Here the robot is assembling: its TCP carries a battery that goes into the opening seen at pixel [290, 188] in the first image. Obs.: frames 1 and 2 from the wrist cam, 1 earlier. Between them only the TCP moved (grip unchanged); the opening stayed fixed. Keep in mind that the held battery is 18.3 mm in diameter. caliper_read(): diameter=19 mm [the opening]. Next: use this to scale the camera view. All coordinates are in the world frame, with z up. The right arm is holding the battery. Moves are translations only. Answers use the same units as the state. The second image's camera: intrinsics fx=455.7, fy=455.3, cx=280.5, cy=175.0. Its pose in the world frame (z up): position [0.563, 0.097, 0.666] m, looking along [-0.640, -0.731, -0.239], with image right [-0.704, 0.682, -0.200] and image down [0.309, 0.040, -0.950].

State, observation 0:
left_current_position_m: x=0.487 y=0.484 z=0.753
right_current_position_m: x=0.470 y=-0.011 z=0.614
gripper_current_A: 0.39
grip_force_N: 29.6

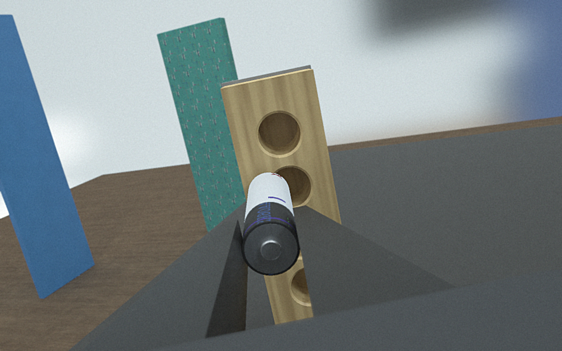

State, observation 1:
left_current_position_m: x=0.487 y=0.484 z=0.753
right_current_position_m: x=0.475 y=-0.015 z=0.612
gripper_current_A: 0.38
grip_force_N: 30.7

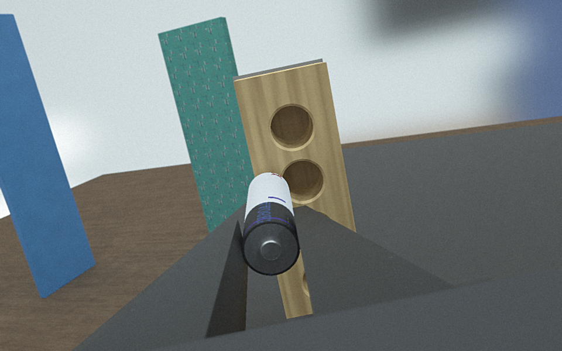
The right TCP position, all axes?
x=0.475 y=-0.015 z=0.612
